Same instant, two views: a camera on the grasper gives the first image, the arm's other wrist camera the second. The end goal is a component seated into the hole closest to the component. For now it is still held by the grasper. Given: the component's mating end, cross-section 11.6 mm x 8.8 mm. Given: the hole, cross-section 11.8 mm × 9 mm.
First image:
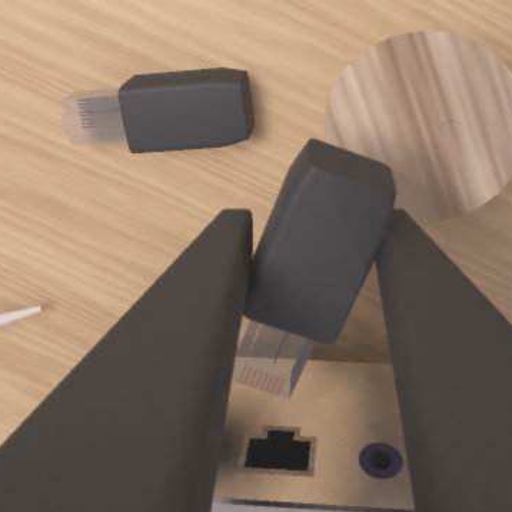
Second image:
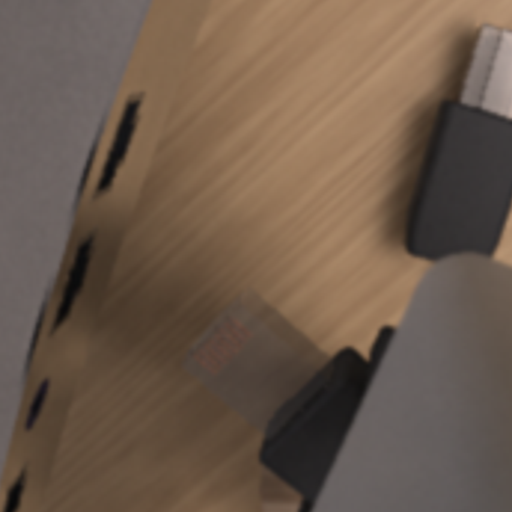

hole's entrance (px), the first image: (278, 454)
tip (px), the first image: (258, 376)
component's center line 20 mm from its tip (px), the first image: (298, 285)
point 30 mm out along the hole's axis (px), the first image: (275, 315)
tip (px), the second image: (214, 324)
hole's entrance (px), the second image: (73, 281)
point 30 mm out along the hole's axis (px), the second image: (285, 365)
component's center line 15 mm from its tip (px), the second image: (302, 400)
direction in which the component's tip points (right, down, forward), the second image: [-0.73, -0.67, -0.16]
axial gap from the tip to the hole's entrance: 0.020 m
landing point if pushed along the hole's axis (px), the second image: (72, 267)
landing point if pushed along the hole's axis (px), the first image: (261, 465)

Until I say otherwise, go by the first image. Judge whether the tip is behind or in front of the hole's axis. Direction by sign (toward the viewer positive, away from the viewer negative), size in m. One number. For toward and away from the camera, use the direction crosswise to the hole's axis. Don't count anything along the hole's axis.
+0.002

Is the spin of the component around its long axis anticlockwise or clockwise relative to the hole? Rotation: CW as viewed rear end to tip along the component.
anticlockwise

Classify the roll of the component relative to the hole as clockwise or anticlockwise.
anticlockwise

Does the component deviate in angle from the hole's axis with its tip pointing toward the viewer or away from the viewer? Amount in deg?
away, 4 degrees

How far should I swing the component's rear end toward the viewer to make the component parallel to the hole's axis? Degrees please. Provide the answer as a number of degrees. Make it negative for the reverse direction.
-4

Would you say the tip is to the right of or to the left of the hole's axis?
left
